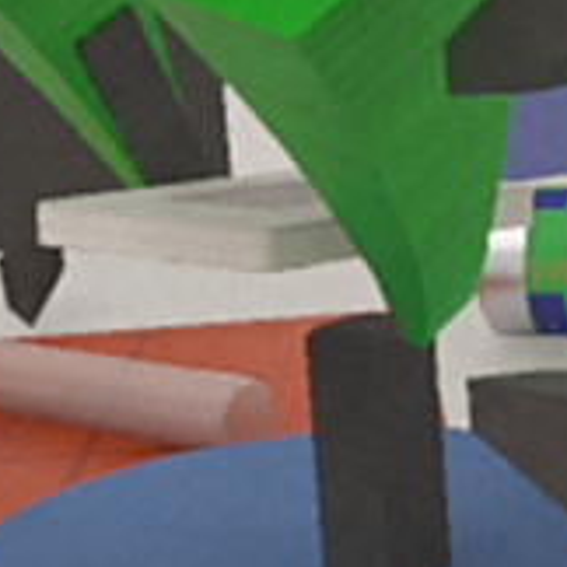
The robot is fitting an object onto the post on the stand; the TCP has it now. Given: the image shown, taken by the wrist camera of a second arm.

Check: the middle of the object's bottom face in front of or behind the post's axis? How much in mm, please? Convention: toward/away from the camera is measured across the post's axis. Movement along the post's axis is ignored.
Hard to tell from this view: somewhere between 15.0 mm in front and 4.0 mm in front. I'd look again from closer, or from another side.
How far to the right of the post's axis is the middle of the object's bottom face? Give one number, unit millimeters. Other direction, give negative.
-10.7
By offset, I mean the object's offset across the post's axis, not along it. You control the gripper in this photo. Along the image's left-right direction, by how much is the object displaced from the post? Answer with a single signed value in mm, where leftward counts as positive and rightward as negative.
+10.7 mm
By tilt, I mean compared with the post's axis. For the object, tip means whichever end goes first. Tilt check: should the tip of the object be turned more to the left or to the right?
right
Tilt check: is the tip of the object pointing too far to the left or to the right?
left
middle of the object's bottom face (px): x=286, y=234
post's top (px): x=369, y=321
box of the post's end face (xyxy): [316, 310, 421, 332]
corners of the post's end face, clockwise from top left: x=316, y=325, x=367, y=310, x=421, y=317, x=370, y=332
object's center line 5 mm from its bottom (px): x=284, y=198
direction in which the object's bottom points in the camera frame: [0.04, 0.98, 0.18]
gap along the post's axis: 15.6 mm
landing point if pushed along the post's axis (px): x=295, y=344
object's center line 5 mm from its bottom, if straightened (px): x=283, y=198
